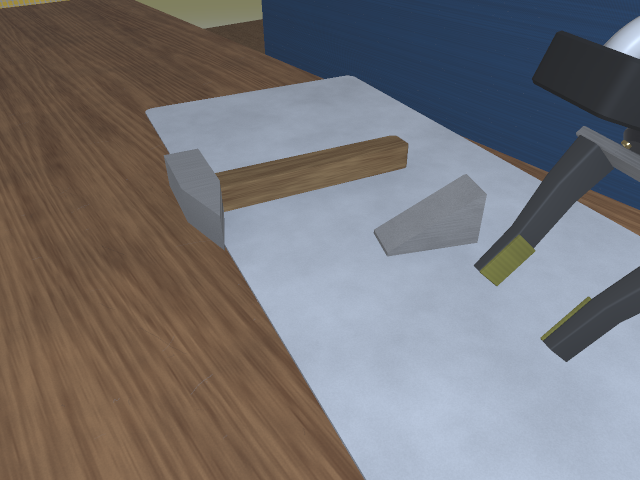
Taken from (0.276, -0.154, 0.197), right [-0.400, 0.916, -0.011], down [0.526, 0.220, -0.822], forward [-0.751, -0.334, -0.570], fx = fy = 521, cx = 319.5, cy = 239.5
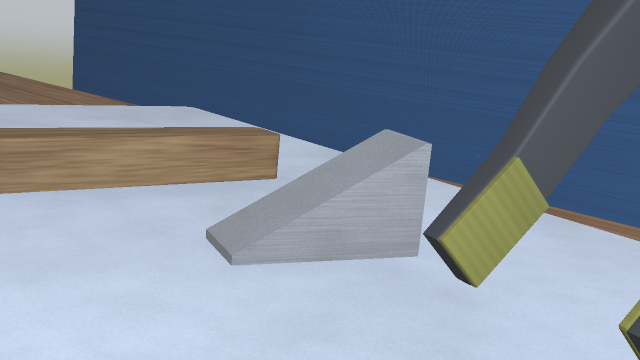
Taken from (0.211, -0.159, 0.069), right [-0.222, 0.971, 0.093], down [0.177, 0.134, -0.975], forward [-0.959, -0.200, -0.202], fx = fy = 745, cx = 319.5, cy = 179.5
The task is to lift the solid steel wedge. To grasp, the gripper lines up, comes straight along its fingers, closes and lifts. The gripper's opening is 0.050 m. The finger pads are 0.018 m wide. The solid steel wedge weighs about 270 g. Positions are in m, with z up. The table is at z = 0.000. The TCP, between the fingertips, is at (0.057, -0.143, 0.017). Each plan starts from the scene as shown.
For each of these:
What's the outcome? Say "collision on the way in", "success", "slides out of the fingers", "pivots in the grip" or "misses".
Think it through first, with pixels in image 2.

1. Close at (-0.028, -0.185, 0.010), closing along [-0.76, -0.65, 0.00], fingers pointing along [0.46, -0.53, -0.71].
Open fingertips: (349, 197) and (432, 237)
Their height above the table: 0.010 m
Way in: clear.
The fingers overlap it by 0.018 m from their tips.
Width at the pads: 0.027 m
Once gripped, the pads press on it head-on.
Weight: about 270 g
Center of mass: (341, 208)
The pads can hold that.
Answer: success

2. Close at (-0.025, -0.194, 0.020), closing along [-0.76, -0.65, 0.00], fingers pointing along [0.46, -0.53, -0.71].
Open fingertips: (325, 168) and (404, 202)
Their height above the table: 0.020 m
Way in: clear.
The fingers overlap it by 0.022 m from their tips.
Width at the pads: 0.027 m
Once gripped, the pads press on it head-on.
Weight: about 270 g
Center of mass: (341, 208)
The pads can hold that.
Answer: success

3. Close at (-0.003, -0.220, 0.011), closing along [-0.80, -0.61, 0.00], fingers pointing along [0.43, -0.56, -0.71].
Open fingertips: (237, 196) and (294, 240)
Their height above the table: 0.011 m
Way in: clear.
The fingers overlap it by 0.032 m from their tips.
Width at the pads: 0.026 m
Once gripped, the pads press on it head-on.
Weight: about 270 g
Center of mass: (341, 208)
The pads can hold that.
Answer: success

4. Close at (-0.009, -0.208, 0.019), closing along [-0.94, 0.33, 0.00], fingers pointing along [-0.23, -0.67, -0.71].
Open fingertips: (259, 201) and (347, 179)
Their height above the table: 0.019 m
Way in: a finger hits the solid steel wedge at (423, 141).
Answer: collision on the way in

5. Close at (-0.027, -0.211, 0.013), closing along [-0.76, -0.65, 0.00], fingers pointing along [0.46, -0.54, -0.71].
Open fingertips: (280, 180) and (349, 216)
Their height above the table: 0.013 m
Way in: a finger hits the solid steel wedge at (424, 141).
Answer: collision on the way in
